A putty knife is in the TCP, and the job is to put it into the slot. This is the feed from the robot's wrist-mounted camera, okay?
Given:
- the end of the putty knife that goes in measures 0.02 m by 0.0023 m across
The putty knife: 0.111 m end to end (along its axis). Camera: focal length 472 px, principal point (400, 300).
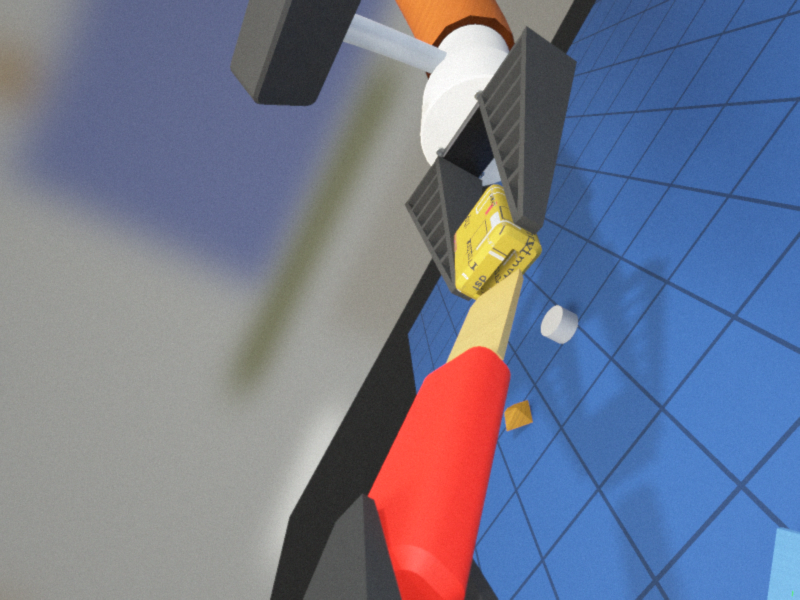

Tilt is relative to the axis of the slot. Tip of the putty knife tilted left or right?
Right
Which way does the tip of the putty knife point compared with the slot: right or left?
Right
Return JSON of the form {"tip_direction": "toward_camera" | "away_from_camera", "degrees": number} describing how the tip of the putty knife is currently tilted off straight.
{"tip_direction": "away_from_camera", "degrees": 11}
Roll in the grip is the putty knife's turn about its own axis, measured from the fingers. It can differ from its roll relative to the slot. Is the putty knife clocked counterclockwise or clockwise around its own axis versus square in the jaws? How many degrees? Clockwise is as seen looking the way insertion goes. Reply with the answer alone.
clockwise, 9°
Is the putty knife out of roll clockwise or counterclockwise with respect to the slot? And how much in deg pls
clockwise, 14°
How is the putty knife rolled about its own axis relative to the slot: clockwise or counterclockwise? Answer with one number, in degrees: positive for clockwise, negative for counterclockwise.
14
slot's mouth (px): (497, 274)
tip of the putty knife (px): (499, 284)
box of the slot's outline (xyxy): [475, 248, 521, 298]
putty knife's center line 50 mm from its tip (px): (471, 363)
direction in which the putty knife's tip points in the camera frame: [0.32, -0.42, 0.85]
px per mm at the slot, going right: 3.0
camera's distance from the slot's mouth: 16.7 cm
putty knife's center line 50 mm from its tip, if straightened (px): (517, 392)
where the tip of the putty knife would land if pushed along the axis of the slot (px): (497, 274)
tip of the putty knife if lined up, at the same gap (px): (499, 284)
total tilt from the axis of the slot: 16°
